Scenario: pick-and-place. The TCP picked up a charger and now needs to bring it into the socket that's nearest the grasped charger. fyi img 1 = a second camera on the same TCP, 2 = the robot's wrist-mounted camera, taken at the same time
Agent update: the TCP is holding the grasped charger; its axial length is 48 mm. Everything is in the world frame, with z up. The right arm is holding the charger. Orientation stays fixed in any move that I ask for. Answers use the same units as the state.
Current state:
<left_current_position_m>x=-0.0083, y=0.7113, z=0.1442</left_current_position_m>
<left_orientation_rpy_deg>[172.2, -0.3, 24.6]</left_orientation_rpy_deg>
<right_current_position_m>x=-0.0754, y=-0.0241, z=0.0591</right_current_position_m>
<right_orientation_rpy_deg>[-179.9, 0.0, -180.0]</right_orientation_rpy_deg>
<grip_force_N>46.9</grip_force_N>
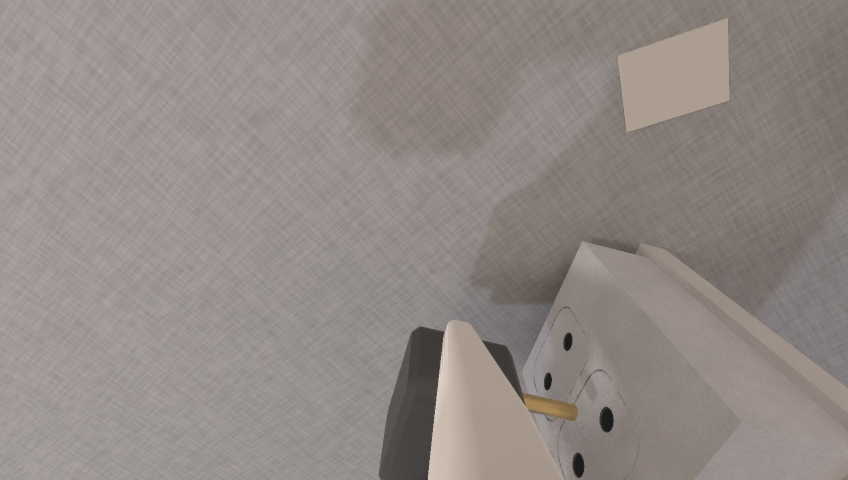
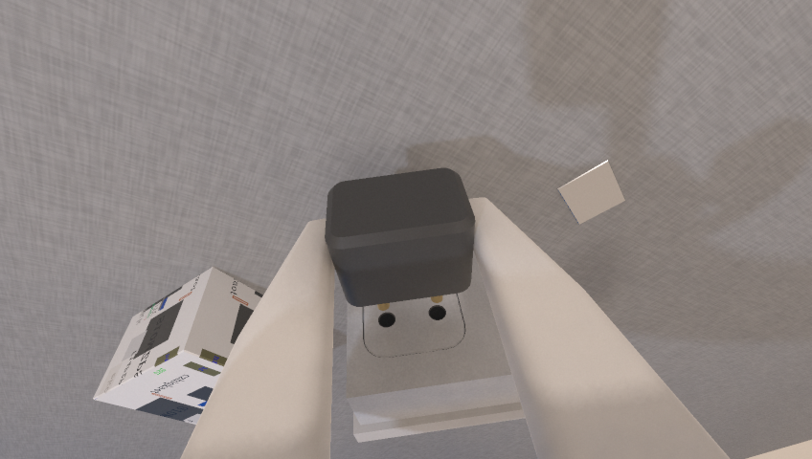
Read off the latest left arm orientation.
[172.2, -0.3, 24.6]
